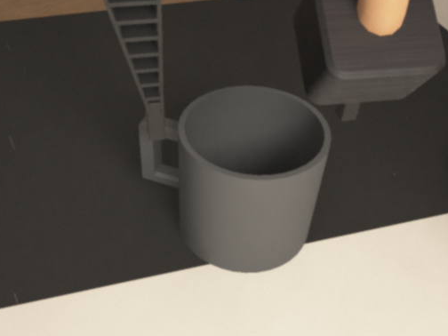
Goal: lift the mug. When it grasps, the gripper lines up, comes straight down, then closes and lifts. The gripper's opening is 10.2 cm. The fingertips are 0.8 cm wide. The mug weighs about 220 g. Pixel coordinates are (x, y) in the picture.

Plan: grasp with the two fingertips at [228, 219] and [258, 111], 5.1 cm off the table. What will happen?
It's held firmly, and lifts cleanly.
